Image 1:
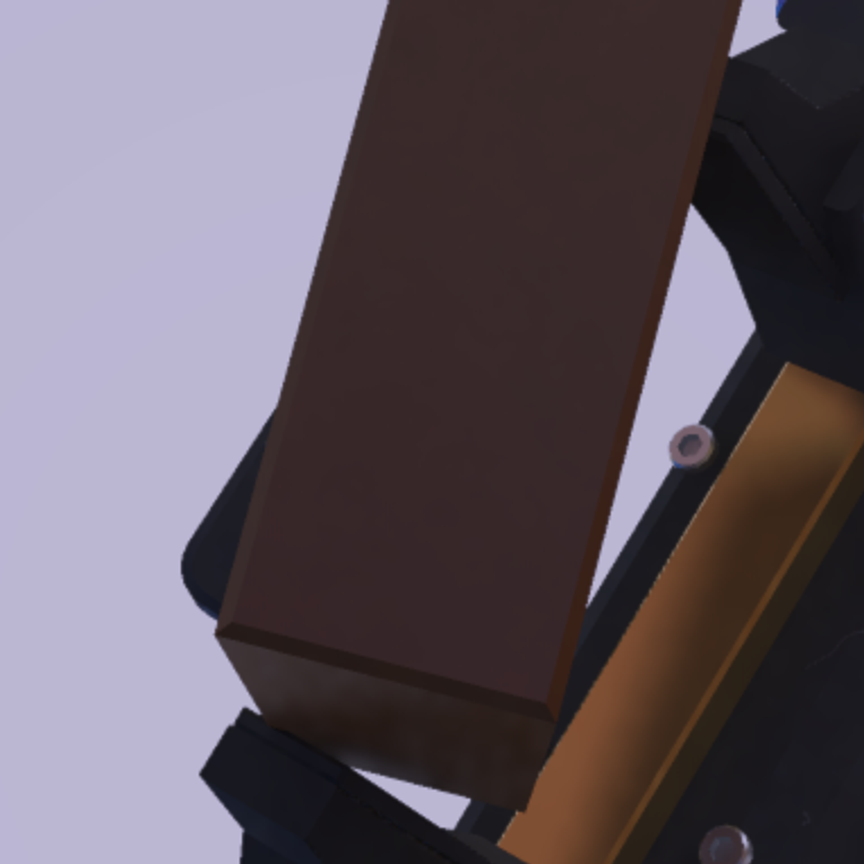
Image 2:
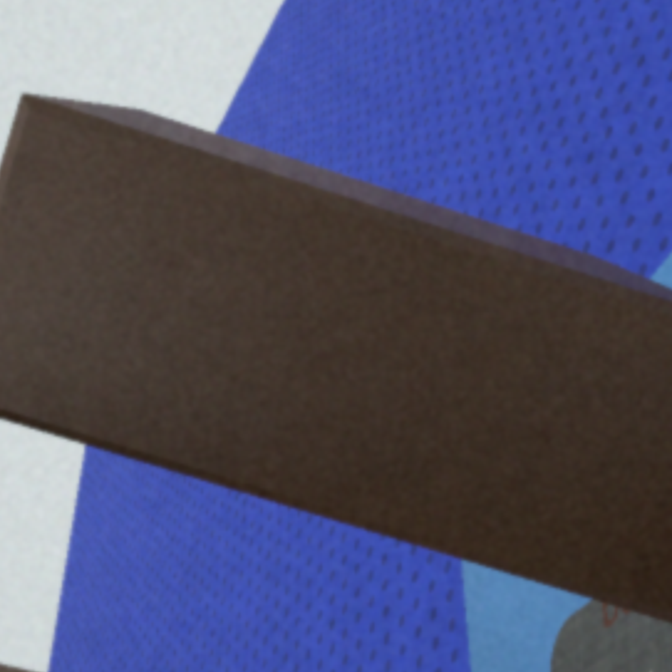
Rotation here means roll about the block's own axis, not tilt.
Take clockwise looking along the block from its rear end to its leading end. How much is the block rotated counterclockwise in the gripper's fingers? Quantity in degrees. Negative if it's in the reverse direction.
-16
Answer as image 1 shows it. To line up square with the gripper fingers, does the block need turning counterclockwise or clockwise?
clockwise
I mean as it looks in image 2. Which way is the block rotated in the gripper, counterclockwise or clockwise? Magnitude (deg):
clockwise, 16 degrees
